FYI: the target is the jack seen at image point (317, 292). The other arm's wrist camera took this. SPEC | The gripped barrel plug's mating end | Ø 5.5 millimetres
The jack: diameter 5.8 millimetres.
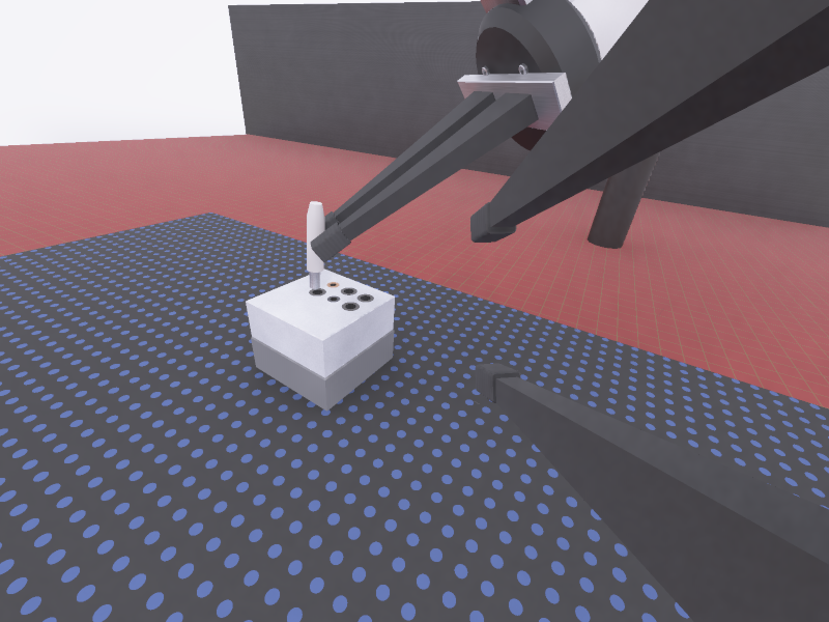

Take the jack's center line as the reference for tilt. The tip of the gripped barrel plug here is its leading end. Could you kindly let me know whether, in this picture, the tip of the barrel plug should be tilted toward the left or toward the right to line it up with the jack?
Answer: The tip should be tilted toward the right.
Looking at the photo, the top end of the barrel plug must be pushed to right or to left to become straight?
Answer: left
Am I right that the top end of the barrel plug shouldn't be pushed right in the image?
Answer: Yes
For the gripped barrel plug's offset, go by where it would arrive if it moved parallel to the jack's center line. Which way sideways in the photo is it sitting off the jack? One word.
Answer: left
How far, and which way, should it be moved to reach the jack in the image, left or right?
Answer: 1 mm right
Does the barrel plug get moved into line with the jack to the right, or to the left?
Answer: right
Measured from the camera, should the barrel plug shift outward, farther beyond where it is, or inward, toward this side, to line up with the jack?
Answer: Outward
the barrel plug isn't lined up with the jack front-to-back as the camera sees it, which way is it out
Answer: forward, toward the camera
